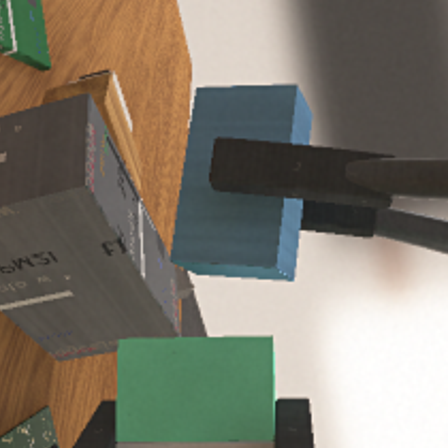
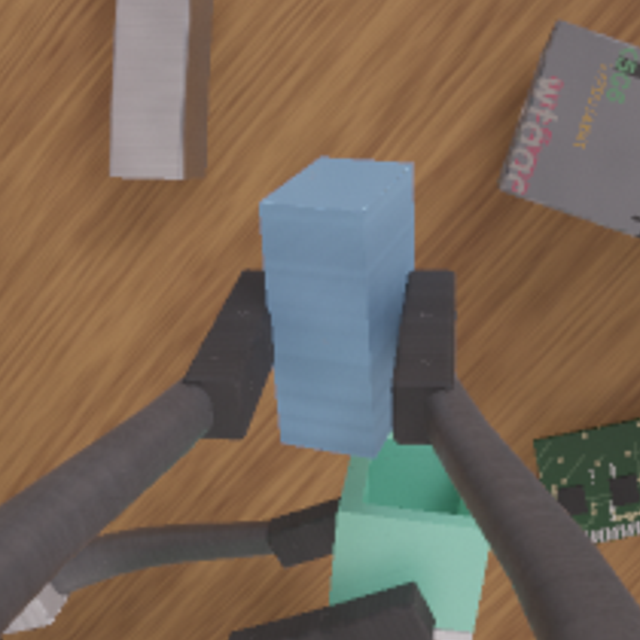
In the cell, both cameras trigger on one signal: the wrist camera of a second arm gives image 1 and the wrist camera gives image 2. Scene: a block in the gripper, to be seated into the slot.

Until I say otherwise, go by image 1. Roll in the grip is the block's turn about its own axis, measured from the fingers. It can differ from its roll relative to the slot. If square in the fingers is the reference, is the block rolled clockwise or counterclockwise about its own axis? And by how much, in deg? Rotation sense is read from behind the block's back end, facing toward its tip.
Clockwise, 14°
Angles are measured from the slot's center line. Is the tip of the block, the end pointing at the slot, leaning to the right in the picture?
No
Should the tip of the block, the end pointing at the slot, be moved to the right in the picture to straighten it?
Yes
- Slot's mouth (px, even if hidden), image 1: (201, 348)
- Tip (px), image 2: (352, 413)
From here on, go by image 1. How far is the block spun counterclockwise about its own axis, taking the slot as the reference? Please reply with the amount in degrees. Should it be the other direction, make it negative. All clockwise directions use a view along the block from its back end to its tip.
-14
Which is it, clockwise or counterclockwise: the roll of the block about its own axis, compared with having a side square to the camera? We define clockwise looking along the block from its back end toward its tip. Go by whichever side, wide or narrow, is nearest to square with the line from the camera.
Clockwise
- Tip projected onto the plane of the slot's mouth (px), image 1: (233, 336)
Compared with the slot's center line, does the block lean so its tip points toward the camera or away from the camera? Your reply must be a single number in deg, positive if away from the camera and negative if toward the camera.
9
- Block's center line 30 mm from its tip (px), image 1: (250, 135)
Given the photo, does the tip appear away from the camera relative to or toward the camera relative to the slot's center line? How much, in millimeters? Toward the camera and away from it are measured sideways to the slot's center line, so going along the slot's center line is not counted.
Toward, 12.7 mm
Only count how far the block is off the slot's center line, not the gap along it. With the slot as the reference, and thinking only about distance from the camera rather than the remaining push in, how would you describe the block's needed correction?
Further from the camera
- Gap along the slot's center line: 13.6 mm
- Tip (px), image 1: (233, 271)
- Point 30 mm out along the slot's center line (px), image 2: (441, 311)
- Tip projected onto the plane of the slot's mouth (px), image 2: (344, 487)
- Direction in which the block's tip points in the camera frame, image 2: [0.01, 0.95, 0.30]
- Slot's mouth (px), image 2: (419, 474)
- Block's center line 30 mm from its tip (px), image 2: (342, 237)
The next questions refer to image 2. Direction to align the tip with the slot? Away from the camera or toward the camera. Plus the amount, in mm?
Away, 7.8 mm
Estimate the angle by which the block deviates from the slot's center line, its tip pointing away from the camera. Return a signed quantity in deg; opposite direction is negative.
8
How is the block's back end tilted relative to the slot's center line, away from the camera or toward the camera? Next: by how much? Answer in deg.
Toward, 8°
